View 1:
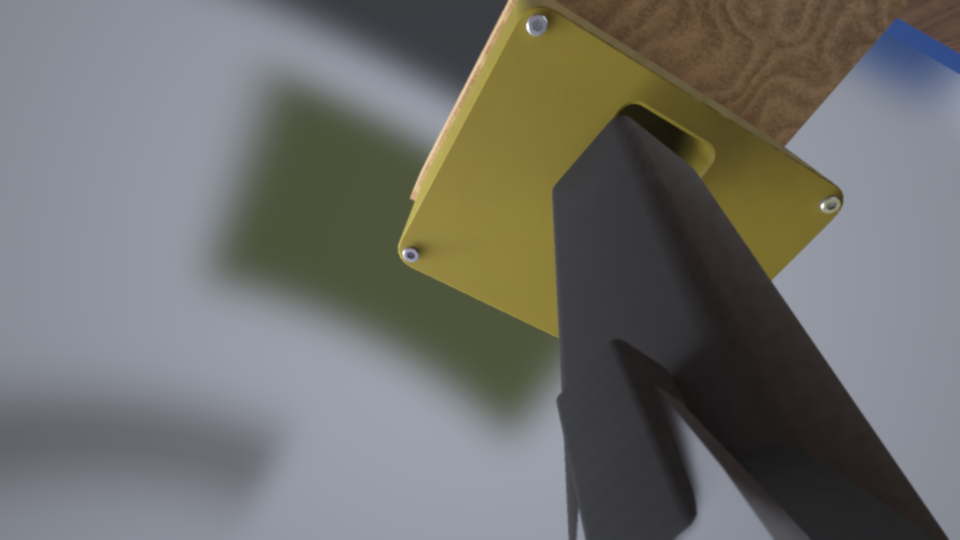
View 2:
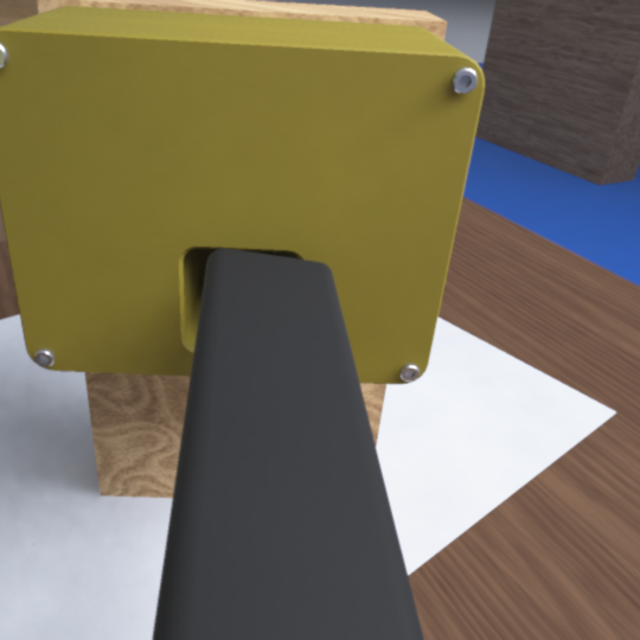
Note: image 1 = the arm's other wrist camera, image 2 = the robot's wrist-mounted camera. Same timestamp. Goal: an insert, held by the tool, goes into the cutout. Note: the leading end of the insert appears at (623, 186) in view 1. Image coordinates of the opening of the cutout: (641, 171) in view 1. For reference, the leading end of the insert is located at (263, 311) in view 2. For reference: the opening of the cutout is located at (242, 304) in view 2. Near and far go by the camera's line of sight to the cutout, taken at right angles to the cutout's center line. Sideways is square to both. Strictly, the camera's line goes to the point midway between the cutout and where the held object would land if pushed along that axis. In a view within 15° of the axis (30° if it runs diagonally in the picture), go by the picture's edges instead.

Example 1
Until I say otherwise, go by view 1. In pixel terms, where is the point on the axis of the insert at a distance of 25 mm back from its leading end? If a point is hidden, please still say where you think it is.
(635, 223)
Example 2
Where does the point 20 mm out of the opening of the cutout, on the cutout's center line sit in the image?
(655, 197)
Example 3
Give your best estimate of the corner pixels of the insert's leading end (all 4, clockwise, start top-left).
(619, 109), (703, 176), (625, 253), (545, 195)
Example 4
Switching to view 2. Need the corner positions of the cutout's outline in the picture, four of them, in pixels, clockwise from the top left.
(182, 248), (304, 254), (296, 355), (185, 350)
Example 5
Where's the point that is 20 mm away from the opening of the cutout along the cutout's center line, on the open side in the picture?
(238, 343)
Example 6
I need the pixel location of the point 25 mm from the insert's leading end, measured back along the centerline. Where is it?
(264, 363)
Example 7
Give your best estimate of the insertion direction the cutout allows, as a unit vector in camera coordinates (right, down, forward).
[-0.01, -0.51, 0.86]
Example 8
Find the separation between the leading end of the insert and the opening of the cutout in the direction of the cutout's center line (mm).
10.3
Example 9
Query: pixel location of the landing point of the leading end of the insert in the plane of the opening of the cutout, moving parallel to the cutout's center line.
(264, 292)
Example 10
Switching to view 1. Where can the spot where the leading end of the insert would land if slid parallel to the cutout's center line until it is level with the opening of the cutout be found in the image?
(617, 173)
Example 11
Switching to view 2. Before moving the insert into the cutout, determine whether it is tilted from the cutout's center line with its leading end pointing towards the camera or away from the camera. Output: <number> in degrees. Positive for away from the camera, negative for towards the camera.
1
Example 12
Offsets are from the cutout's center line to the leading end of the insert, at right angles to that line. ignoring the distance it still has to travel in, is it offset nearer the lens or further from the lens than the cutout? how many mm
nearer the lens, 4.4 mm
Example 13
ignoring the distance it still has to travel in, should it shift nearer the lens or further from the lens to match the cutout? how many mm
further from the lens, 4.4 mm
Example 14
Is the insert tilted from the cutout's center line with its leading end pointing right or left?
Left
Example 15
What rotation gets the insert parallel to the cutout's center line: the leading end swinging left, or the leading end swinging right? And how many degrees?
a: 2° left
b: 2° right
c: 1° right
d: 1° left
b
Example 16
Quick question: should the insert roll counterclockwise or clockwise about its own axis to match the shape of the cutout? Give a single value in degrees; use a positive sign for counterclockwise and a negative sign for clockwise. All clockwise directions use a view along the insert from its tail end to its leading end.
7
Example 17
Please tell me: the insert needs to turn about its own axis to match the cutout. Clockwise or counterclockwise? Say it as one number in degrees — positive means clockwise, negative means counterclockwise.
-7
